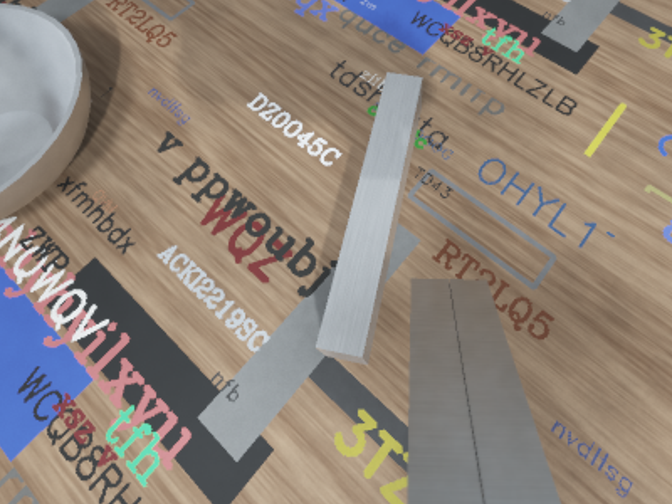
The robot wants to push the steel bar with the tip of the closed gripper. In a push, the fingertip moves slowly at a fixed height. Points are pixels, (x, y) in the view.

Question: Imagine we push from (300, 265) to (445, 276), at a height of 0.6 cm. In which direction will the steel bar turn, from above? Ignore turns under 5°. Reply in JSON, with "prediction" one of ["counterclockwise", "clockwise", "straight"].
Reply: {"prediction": "counterclockwise"}
